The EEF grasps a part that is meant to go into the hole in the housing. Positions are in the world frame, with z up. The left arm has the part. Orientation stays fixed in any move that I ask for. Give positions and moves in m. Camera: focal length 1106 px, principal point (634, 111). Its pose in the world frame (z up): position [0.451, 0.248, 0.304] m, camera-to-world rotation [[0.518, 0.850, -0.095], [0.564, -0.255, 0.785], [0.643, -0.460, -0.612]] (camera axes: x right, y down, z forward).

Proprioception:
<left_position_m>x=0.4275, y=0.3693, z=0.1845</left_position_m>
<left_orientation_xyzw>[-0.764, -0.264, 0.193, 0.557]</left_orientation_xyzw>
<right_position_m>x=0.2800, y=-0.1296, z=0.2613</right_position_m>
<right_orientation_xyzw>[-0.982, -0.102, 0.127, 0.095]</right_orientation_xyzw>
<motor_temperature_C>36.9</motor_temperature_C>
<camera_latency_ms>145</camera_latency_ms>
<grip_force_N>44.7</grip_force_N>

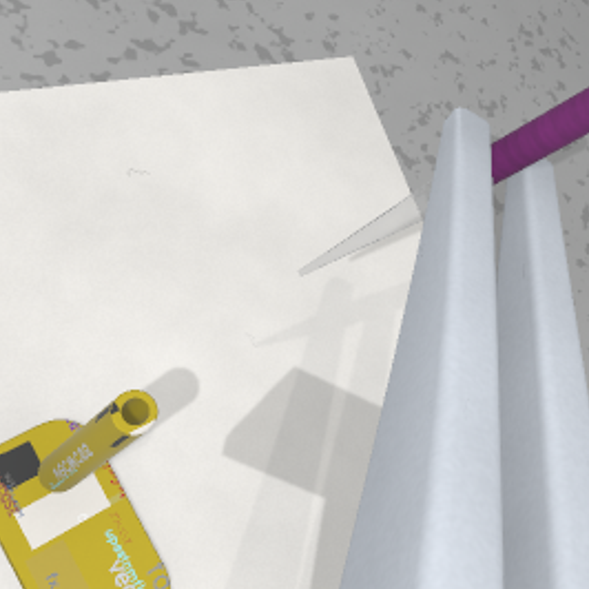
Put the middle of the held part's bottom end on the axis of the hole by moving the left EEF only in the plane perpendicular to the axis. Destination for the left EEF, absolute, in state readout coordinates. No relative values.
x=0.4294, y=0.3647, z=0.1845

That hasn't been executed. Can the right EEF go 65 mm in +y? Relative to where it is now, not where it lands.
x=0.0000, y=0.0650, z=0.0000
